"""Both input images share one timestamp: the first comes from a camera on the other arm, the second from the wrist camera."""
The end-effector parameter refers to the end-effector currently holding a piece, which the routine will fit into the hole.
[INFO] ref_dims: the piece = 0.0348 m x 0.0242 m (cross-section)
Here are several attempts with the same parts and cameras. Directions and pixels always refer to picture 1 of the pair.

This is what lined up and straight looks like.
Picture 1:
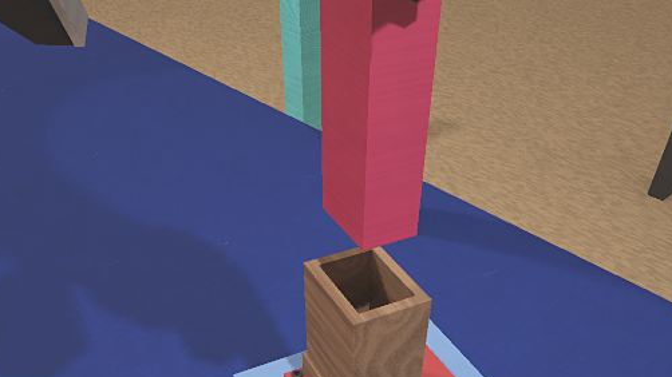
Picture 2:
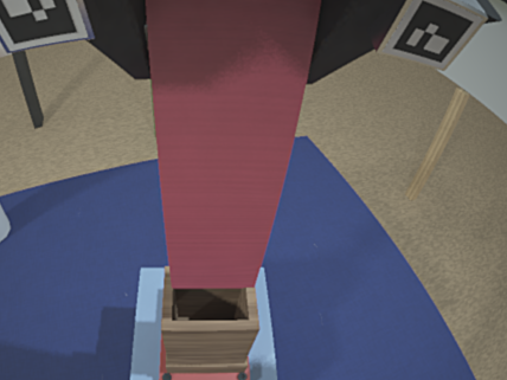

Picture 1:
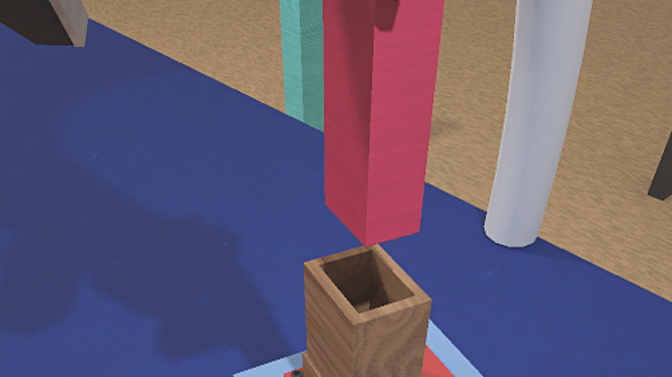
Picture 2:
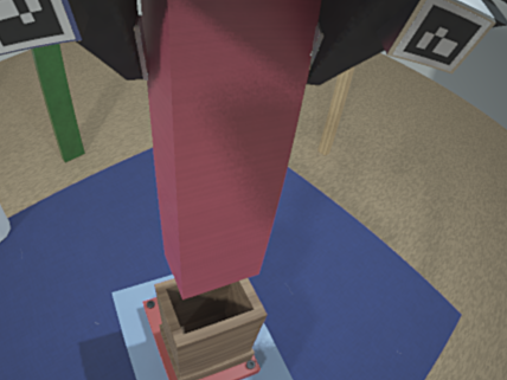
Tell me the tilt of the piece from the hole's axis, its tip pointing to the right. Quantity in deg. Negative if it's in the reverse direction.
0
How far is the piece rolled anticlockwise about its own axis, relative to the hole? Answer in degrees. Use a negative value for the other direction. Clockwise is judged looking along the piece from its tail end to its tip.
0
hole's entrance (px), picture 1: (365, 279)
